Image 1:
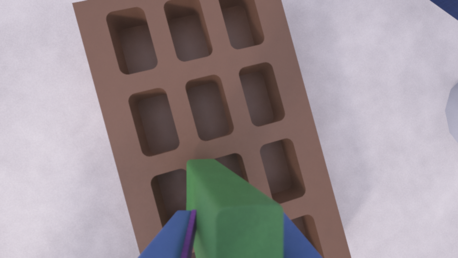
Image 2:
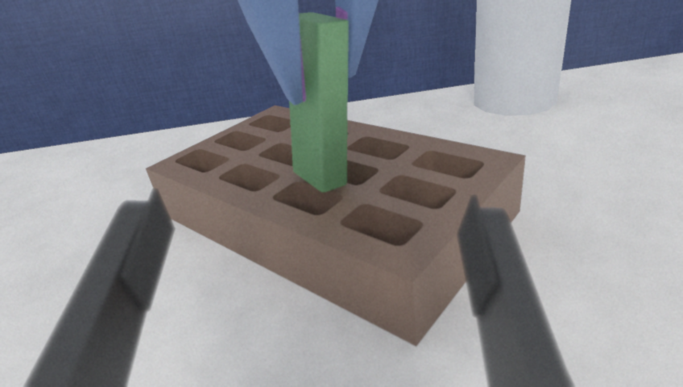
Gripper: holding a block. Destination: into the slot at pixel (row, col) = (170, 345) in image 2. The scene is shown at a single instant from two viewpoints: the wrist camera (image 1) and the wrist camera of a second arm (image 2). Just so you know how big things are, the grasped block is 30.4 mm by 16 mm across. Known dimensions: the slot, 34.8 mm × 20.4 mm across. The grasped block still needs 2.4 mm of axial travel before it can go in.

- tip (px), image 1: [201, 187]
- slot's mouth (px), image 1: [231, 186]
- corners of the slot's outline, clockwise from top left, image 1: [205, 161], [240, 151], [256, 211], [221, 222]
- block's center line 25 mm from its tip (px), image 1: [209, 201]
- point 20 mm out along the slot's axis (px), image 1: [236, 195]
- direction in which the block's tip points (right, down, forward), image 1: [-0.25, 0.00, 0.97]
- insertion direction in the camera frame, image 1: [-0.13, 0.04, 0.99]
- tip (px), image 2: [319, 177]
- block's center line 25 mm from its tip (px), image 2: [318, 133]
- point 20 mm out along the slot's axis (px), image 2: [340, 137]
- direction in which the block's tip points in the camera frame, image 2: [0.00, 0.87, 0.49]
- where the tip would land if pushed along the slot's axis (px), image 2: [319, 181]
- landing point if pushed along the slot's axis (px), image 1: [201, 186]
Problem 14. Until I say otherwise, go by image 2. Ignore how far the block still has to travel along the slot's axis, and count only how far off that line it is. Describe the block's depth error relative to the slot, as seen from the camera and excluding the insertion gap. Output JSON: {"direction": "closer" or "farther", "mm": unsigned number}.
{"direction": "closer", "mm": 8}
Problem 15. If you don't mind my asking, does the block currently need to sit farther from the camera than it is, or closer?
farther
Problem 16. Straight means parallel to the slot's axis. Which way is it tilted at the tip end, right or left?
left
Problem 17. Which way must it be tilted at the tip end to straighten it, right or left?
right
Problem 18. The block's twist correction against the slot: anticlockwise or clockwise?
The twist correction is anticlockwise.
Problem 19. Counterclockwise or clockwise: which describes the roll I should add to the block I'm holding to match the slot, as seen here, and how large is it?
Counterclockwise, 15°.
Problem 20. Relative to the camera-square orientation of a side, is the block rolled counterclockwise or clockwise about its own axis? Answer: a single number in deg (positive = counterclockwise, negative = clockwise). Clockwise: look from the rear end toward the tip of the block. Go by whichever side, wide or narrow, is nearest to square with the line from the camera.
32
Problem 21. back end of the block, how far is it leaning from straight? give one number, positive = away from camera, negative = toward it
+2°
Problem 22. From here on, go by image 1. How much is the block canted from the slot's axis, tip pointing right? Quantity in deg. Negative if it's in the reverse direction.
-7
